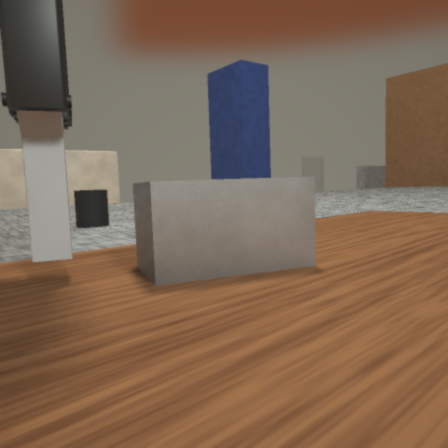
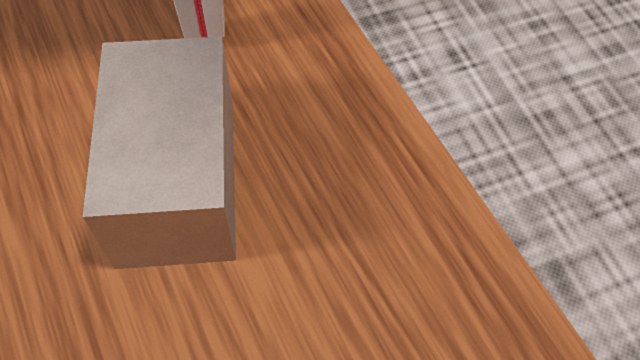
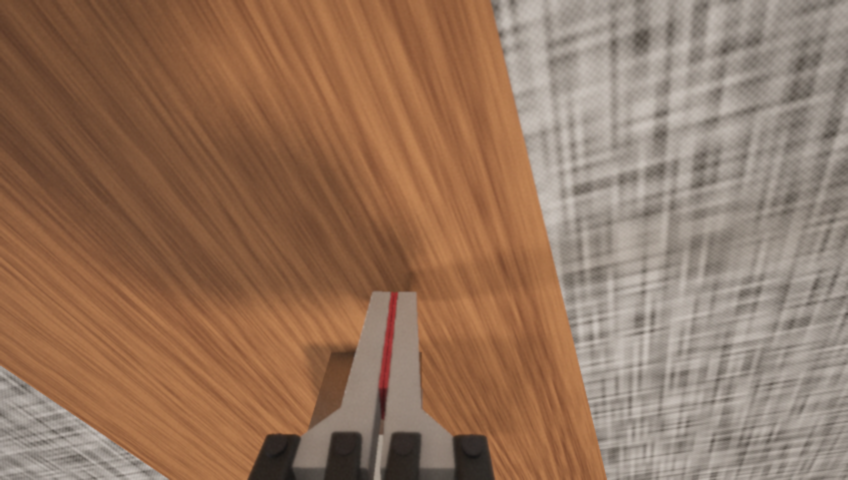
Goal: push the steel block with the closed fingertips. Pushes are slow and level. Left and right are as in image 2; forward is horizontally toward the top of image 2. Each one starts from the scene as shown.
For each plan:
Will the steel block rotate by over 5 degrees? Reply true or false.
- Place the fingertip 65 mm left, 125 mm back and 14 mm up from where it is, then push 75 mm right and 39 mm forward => true
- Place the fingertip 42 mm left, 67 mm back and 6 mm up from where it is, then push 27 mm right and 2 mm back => false
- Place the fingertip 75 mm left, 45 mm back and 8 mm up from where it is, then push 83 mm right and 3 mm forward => true
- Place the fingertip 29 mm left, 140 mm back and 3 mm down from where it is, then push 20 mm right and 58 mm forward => false
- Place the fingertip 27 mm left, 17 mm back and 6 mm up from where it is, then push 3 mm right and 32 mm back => true
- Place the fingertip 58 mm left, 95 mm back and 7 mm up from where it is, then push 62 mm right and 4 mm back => true
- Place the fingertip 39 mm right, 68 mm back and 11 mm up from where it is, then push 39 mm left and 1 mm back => false
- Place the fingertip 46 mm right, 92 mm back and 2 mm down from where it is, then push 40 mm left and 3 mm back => true
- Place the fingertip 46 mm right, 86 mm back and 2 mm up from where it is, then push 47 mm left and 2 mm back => true
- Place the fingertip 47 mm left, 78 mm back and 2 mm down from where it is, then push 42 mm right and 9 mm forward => false
